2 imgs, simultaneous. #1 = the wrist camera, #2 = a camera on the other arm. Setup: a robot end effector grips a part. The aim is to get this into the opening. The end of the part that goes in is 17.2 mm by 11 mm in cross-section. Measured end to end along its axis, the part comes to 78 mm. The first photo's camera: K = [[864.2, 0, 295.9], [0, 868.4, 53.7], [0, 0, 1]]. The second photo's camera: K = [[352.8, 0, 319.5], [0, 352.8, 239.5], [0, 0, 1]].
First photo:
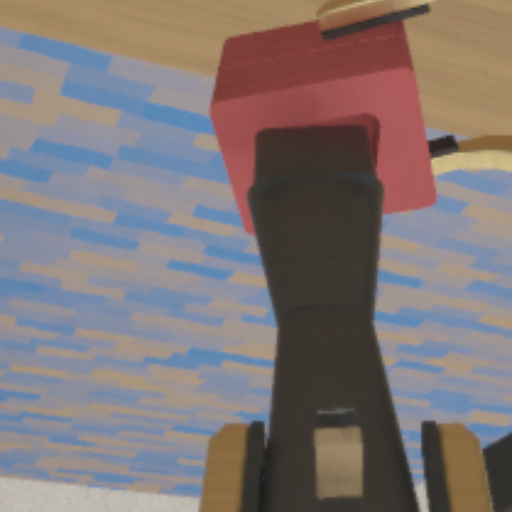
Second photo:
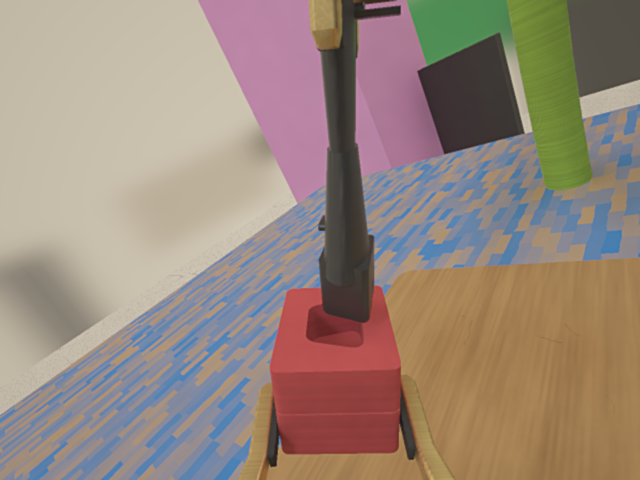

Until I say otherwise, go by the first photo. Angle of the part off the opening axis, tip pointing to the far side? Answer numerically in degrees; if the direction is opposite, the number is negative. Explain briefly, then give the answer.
If it were straight, the part would be seen about 33° from end-on
It's seen about 33° from end-on
Its rear end leans 33 - 33 = 0°
=> 0

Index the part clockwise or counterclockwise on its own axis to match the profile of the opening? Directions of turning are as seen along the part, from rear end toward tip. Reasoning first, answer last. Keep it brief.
Across its tip, its midline runs from (260, 157) to (364, 152)
Matched to the opening, that would run from (262, 165) to (363, 144)
So it's rolled about 10° clockwise
=> counterclockwise

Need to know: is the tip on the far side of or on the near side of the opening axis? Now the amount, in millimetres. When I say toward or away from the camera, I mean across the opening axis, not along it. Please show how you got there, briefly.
The first photo: tip at (312, 155), opening at (325, 156)
The second photo: tip at (349, 299), opening at (334, 321)
Let g be the gap along the axis, d the offset away from the first photo's camera, and s the offset to the right in the first photo
s ≈ -2.1 mm
In the first photo it looks -0.2 mm out along the axis: 0.55 g + 0.84 d + 0.01 s = -0.2
In the second photo it looks 4.8 mm out along the axis: 0.81 g + 0.13 d - 0.56 s = 4.8
Solving: g = 5.0 mm, d = -3.5 mm
=> near side, 3.5 mm

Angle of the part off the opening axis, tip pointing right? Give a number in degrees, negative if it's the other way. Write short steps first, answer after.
Tip at (312, 155)
50 mm back along its center line: (333, 423)
If it were straight, that would be at (311, 425)
The difference has a component of 22.0 px right
At about 9.76 px/mm, that's 22.0 / 9.76 = 2.3 mm
Its rear end leans asin(2.3 / 50) = 3° that way, so its tip points left
=> -3

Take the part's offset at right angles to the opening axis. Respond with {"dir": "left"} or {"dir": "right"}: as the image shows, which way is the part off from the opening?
{"dir": "left"}

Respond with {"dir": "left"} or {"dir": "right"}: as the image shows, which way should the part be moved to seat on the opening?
{"dir": "right"}
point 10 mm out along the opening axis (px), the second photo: (332, 285)
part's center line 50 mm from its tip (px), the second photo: (339, 65)
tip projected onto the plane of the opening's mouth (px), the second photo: (350, 317)
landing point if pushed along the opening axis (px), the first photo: (312, 137)

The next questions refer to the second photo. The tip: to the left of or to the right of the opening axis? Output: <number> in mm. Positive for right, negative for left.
3.8

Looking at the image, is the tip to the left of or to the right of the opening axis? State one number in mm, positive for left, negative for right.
-3.8
